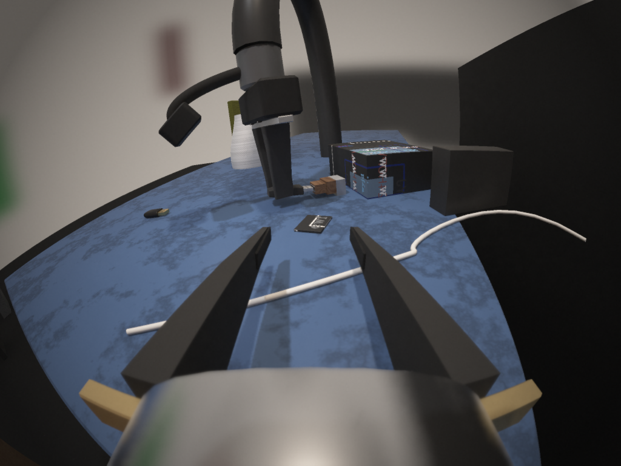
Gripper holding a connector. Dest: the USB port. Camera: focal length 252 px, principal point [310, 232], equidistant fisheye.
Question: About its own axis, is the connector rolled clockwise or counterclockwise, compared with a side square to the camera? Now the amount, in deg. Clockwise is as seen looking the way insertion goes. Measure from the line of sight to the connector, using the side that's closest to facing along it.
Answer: Unclear from this view: somewhere between 32° clockwise and 12° counterclockwise. A closer look or another angle would help.
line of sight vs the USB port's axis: 73°
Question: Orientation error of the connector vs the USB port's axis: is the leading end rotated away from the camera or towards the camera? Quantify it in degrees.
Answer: 2° away
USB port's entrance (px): [312, 188]
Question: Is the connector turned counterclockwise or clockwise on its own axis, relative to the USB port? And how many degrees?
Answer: Can't tell exactly from this view: probably between 10° clockwise and 35° counterclockwise. A closer look or another angle would help.
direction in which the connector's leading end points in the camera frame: [0.95, -0.14, 0.29]
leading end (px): [311, 188]
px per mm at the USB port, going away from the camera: 0.3
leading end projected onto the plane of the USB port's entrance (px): [313, 188]
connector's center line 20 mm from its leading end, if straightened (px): [294, 191]
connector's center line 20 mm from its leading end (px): [294, 189]
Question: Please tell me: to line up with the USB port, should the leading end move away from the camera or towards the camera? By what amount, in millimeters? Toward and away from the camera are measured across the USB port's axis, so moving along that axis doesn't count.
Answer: Hard to tell from this view: probably between 4.0 mm towards and 12.0 mm away. A closer look or another angle would help.
